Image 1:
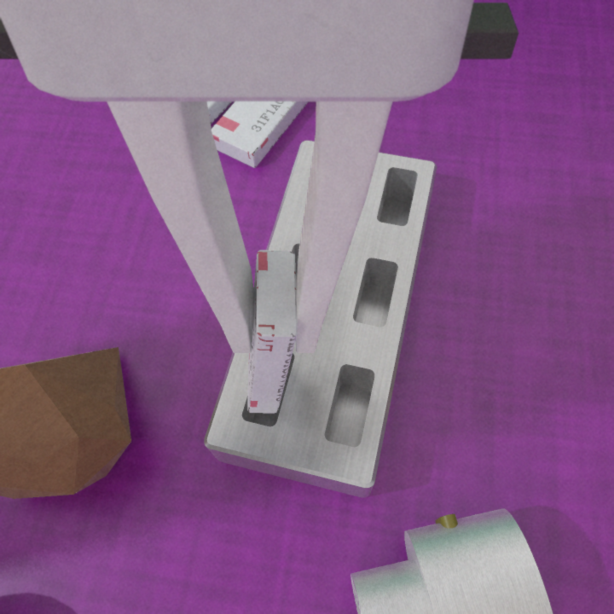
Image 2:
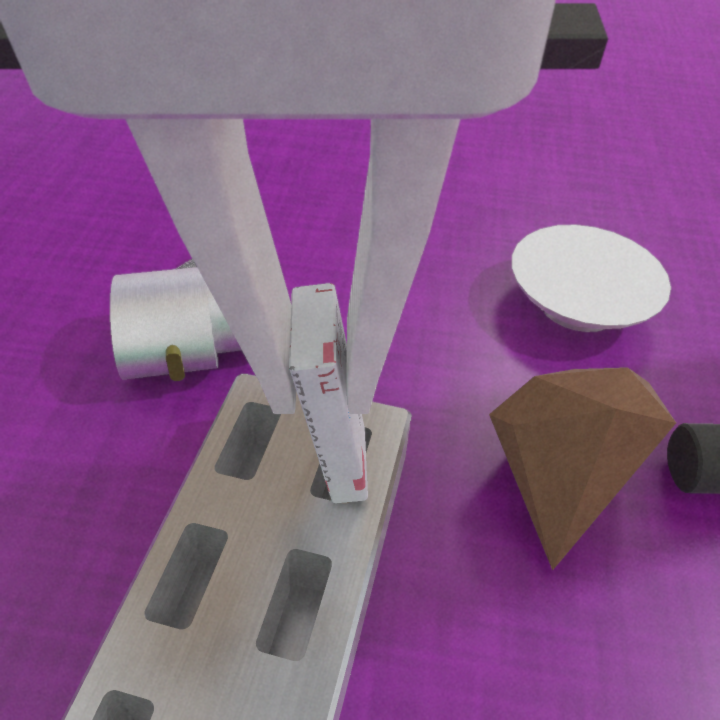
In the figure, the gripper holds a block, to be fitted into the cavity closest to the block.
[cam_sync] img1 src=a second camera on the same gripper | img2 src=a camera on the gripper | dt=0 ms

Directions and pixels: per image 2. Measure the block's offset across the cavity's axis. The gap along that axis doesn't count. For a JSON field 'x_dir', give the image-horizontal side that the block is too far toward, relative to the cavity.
right

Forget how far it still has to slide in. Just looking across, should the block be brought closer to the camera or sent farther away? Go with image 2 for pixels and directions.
farther away

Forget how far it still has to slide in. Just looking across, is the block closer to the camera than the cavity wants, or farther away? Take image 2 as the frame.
closer

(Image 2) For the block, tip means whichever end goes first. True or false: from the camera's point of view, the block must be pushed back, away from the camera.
True

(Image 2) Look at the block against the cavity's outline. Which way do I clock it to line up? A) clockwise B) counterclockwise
A

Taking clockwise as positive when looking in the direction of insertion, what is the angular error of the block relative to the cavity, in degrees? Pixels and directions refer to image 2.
-16°

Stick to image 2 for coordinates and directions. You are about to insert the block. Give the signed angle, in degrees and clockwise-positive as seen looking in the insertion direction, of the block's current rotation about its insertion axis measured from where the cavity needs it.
-16°

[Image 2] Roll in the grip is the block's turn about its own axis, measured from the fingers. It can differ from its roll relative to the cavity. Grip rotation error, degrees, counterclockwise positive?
+2°

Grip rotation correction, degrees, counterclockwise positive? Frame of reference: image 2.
-2°

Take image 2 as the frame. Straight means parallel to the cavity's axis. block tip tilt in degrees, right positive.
9

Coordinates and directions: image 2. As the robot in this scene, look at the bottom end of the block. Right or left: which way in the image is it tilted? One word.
right

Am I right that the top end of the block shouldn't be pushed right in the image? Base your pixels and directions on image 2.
No

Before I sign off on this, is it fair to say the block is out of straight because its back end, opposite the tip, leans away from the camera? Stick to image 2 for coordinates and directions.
No
